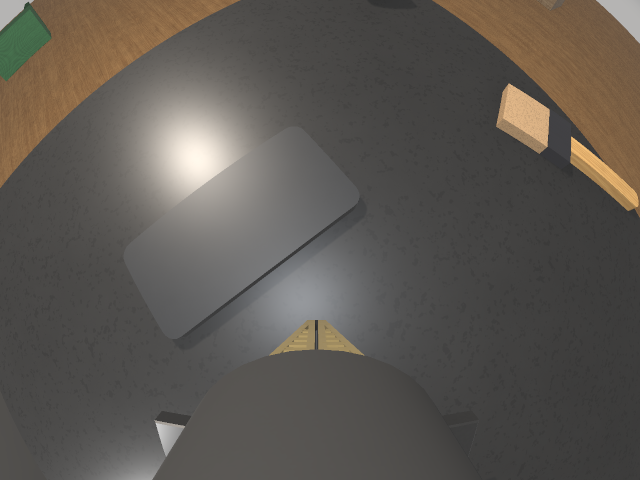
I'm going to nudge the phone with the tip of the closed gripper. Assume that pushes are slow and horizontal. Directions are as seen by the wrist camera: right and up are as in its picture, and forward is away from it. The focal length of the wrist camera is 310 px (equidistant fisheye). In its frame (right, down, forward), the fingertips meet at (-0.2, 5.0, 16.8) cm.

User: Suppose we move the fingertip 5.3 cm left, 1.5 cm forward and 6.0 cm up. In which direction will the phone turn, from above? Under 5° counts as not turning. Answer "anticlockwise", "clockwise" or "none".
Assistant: none

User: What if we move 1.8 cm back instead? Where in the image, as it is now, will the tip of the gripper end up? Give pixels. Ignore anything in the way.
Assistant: (316, 339)
